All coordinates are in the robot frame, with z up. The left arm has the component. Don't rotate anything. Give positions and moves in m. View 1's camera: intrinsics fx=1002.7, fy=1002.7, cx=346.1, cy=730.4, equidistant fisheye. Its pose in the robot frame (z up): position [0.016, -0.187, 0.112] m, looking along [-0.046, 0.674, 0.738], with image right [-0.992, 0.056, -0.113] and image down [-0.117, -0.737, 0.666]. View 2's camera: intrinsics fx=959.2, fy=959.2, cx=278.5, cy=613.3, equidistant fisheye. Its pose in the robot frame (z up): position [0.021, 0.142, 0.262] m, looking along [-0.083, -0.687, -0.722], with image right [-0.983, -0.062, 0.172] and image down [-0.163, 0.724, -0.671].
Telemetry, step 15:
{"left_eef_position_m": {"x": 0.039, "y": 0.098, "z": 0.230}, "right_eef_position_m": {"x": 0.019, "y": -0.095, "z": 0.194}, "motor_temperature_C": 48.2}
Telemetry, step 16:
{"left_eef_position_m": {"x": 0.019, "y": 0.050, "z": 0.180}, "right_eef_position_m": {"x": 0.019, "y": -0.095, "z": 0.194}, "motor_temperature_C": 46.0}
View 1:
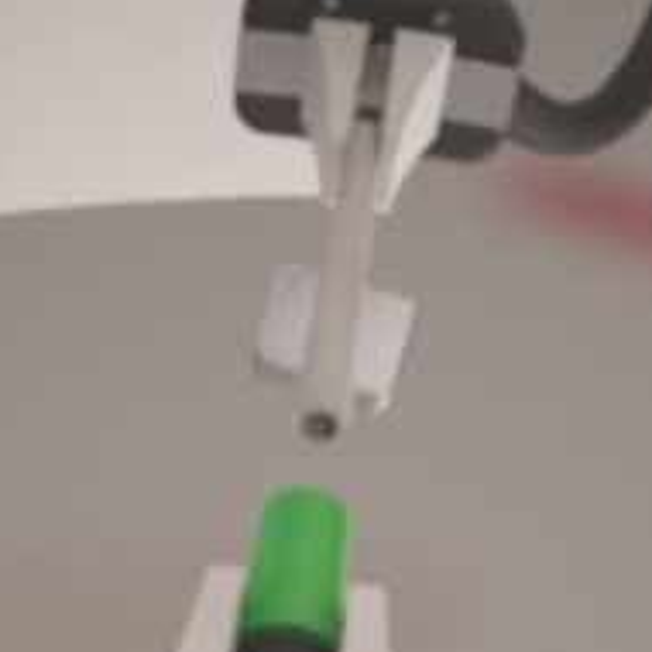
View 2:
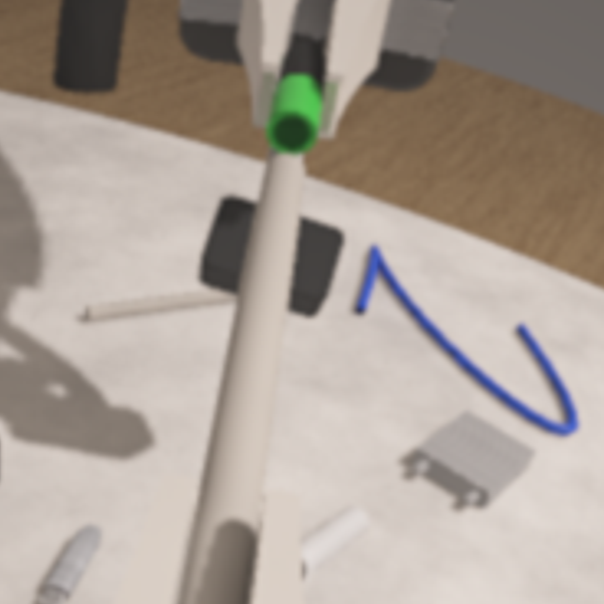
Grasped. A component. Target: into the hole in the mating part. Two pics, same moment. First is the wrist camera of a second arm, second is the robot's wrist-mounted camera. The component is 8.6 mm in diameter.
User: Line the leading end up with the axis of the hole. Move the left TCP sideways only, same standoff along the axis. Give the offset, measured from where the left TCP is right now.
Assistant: {"x": 0.000, "y": 0.000, "z": 0.000}
